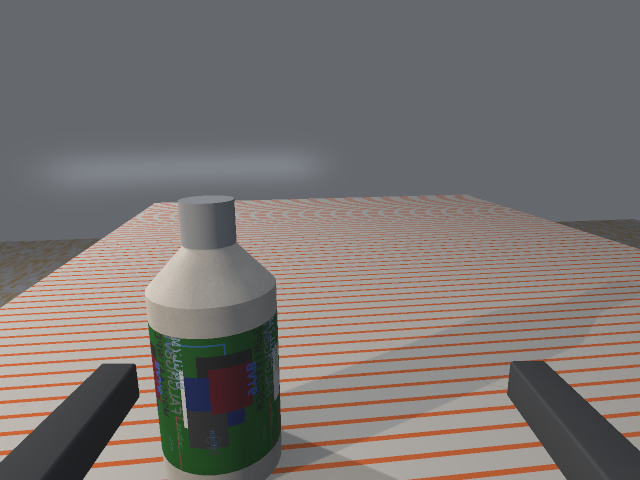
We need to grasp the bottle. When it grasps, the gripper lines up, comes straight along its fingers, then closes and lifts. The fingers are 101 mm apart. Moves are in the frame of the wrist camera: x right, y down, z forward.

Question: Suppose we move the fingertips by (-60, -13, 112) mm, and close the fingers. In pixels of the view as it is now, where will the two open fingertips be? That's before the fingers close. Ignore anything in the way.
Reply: (112, 287) and (303, 286)

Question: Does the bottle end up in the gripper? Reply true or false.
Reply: true

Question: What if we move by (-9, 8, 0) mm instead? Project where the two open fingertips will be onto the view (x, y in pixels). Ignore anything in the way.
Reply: (103, 410) and (474, 408)

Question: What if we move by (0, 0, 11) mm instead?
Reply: (153, 368) and (492, 367)

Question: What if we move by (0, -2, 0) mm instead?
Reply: (137, 374) and (508, 372)

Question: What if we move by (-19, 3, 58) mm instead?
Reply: (150, 340) and (399, 339)

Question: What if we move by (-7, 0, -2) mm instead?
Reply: (110, 382) and (485, 380)

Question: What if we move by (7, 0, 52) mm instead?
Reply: (211, 337) and (469, 336)

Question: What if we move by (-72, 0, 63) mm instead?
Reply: (27, 332) and (269, 330)
